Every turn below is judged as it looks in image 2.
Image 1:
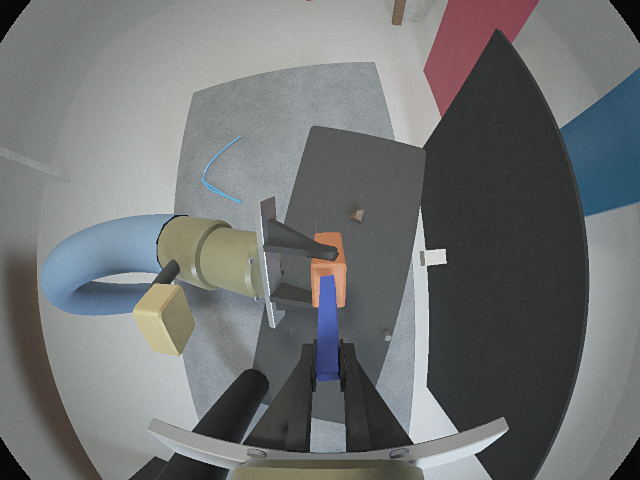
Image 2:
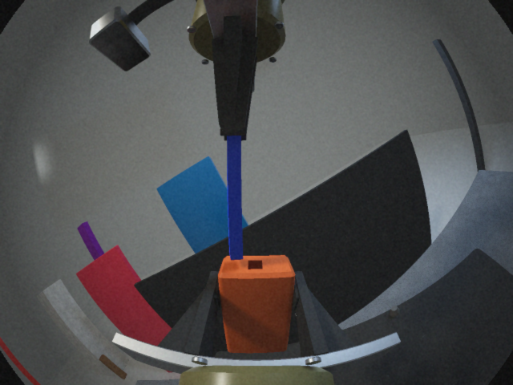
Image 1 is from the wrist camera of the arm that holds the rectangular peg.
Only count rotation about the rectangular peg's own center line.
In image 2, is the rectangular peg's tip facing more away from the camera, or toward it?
Away

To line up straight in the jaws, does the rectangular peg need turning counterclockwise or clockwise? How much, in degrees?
Clockwise, 10°

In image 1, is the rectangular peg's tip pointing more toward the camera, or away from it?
Away
